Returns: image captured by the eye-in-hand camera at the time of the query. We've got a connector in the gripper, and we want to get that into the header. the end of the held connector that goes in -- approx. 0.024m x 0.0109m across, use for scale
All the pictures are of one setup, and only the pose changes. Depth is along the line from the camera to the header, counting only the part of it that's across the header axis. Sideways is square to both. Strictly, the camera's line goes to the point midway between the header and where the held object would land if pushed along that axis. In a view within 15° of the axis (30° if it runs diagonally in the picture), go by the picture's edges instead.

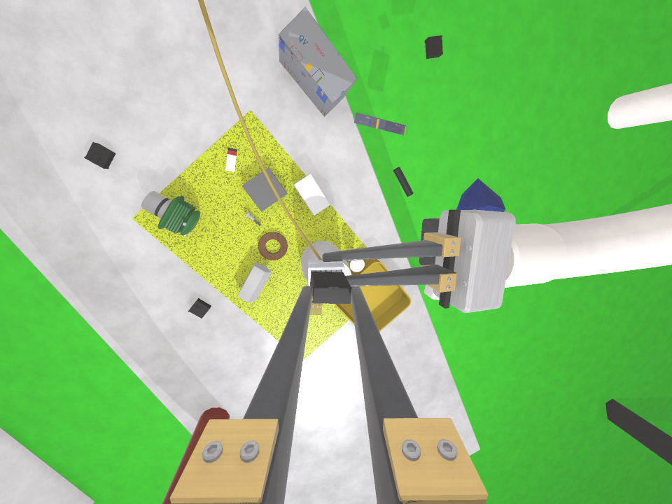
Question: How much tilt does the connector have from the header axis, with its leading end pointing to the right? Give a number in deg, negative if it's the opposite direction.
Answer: -4.4

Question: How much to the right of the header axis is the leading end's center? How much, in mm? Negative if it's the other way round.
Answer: -0.1

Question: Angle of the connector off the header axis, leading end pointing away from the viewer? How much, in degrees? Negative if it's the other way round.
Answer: -8.3
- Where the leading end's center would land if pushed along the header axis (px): [325, 274]

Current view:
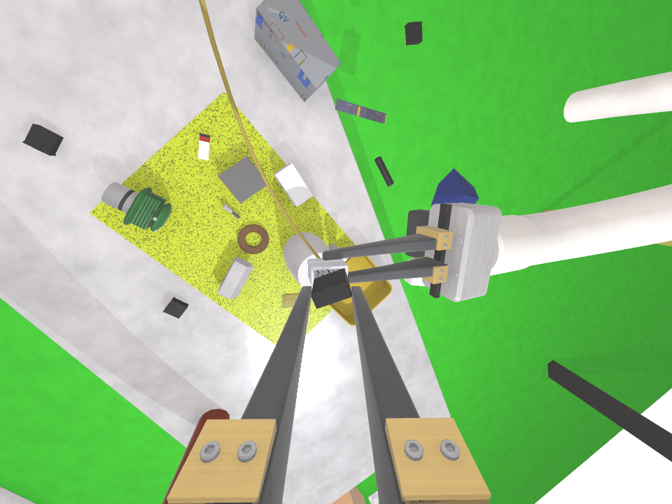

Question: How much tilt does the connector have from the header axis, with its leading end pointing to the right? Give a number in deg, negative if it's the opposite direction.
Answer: +10.6

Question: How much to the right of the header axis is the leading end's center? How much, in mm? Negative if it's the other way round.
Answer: 0.0
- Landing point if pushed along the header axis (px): [330, 276]

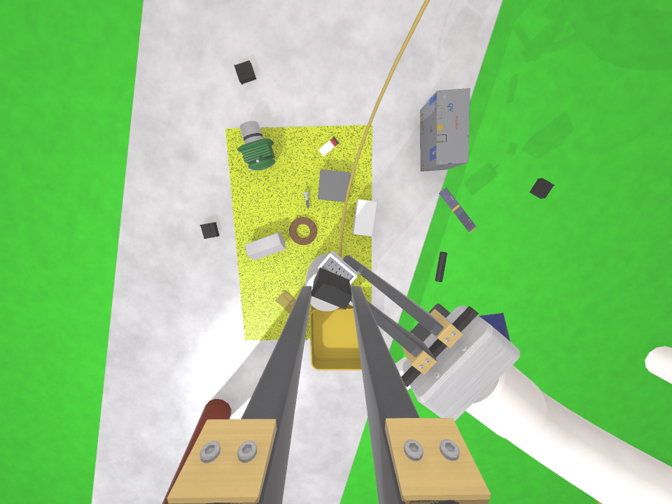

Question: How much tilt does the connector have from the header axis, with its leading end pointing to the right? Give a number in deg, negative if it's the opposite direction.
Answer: -5.0

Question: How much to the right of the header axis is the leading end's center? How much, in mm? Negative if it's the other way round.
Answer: -3.4

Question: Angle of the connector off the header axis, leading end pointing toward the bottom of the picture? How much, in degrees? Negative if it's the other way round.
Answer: -11.5
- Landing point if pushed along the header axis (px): [333, 276]

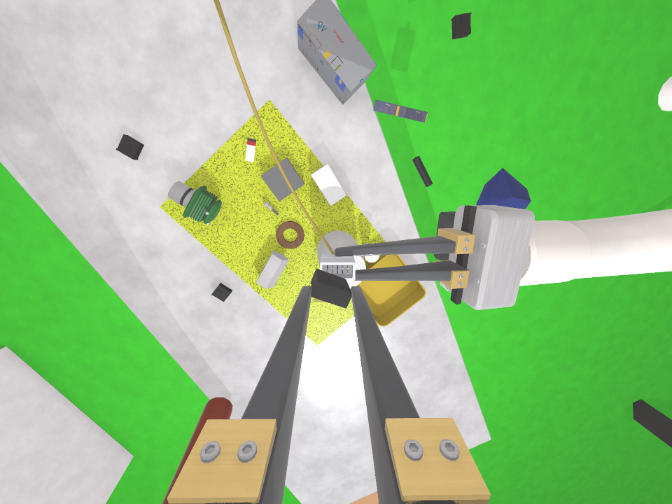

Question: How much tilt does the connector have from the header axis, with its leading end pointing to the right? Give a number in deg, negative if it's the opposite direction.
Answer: -6.0

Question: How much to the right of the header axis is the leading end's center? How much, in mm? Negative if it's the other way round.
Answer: -7.2

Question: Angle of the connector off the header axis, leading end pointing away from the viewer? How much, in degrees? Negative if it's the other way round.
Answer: +0.6
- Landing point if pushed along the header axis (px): [328, 271]

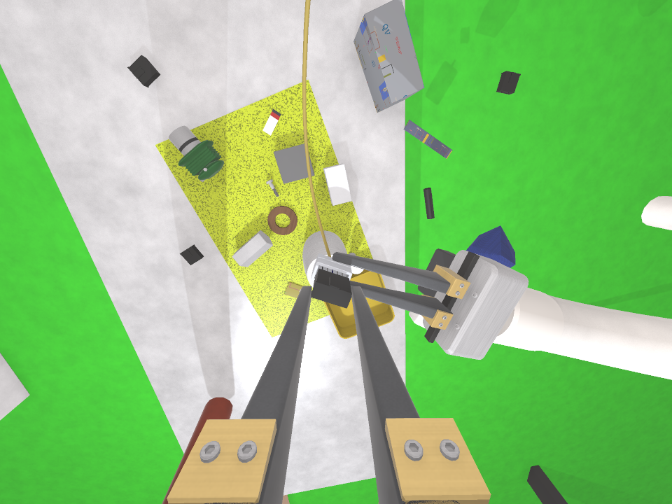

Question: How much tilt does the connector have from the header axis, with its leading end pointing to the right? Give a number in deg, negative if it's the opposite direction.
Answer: 0.0

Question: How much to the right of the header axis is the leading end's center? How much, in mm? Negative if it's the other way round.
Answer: +0.1

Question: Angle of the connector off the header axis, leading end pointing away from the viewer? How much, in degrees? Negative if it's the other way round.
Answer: -0.1
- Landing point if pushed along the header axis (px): [331, 276]

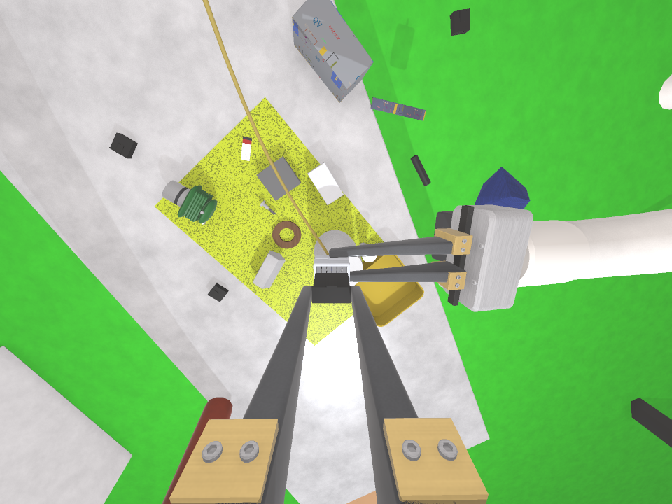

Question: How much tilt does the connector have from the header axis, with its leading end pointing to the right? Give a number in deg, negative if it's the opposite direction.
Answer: +0.1

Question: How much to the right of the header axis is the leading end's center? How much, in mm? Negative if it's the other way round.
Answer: -0.1

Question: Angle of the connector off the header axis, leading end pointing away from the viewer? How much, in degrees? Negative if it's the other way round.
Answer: +0.1
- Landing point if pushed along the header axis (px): [331, 273]

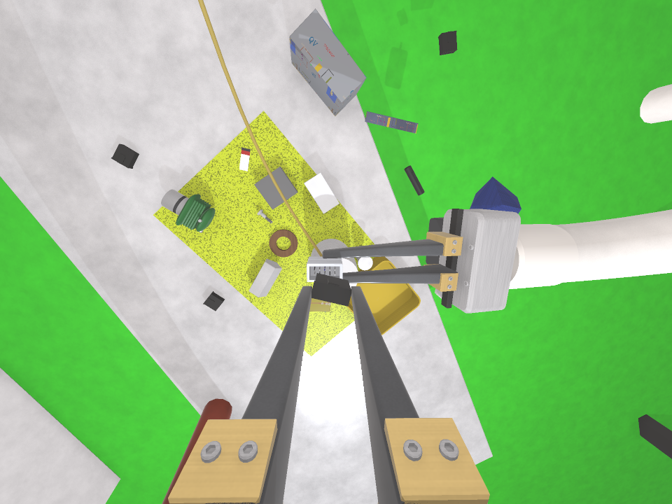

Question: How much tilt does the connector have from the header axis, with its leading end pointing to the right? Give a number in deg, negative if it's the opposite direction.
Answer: -0.4

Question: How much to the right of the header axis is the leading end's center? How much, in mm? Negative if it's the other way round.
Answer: +5.1

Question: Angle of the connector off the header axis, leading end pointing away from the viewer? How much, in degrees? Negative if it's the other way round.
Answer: +5.7
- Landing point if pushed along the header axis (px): [330, 276]

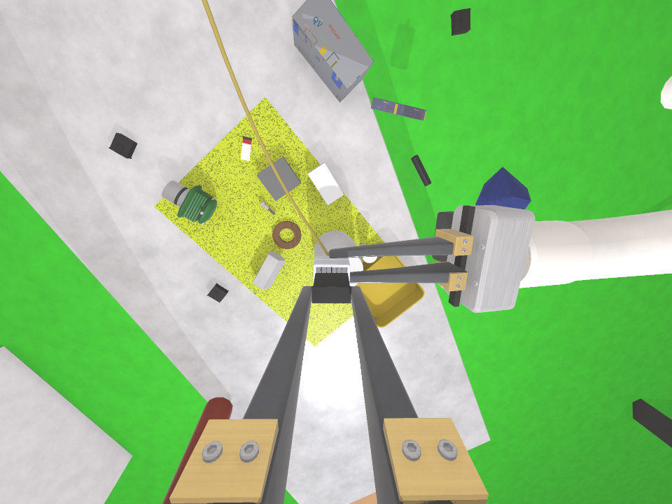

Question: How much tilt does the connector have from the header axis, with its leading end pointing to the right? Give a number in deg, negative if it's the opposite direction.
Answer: 0.0

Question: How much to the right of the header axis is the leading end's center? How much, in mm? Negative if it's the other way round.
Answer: 0.0

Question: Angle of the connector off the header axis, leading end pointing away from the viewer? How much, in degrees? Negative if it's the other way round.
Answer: 0.0
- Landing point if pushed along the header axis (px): [331, 274]
